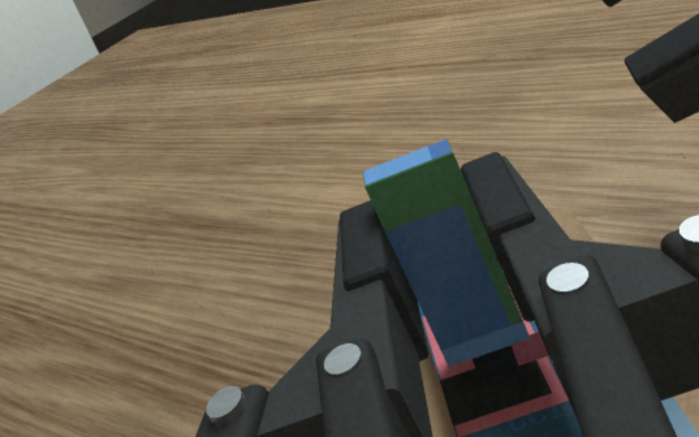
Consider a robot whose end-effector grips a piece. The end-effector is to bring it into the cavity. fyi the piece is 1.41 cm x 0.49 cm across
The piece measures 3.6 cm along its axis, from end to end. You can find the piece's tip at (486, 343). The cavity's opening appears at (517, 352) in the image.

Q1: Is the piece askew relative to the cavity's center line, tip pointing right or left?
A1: Right

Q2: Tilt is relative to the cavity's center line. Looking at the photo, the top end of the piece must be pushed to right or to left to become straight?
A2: right

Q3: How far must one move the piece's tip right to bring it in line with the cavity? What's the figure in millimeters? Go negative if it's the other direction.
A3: 4

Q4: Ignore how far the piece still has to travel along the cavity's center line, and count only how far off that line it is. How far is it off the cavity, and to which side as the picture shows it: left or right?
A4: 4 mm to the left

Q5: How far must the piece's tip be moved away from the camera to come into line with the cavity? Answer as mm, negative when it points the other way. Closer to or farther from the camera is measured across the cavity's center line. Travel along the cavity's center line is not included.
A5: -1

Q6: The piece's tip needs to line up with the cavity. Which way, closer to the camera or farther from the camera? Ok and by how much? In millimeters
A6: Closer, 1 mm

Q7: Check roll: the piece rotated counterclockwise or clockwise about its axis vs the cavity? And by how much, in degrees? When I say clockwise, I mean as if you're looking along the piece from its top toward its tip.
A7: Clockwise, 3 deg

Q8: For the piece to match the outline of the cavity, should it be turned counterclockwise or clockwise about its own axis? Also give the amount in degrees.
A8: Counterclockwise, 3 deg

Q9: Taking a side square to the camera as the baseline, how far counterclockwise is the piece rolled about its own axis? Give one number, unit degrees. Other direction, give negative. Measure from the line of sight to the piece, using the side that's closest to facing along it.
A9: -4
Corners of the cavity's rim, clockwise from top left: (470, 355), (553, 326), (566, 349), (479, 379)
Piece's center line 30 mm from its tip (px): (421, 195)
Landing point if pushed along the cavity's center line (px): (490, 356)
